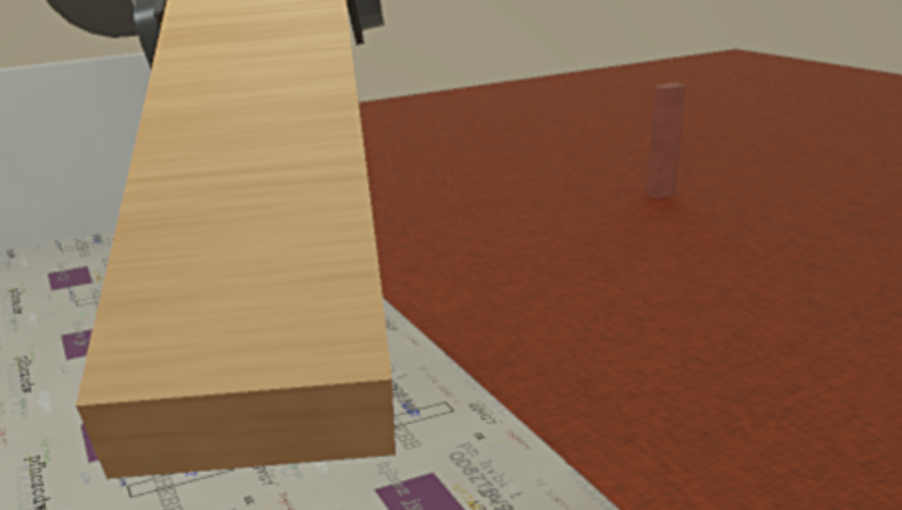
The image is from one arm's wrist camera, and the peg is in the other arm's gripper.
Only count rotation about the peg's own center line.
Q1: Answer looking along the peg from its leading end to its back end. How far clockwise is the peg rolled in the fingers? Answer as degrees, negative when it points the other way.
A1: 8.8

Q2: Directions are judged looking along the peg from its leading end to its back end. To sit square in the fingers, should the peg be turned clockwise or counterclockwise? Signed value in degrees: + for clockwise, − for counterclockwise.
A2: -8.8

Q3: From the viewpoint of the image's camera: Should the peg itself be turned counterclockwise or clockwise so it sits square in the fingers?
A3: counterclockwise

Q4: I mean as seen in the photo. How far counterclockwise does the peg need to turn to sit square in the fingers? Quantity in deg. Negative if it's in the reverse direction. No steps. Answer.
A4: 8.8
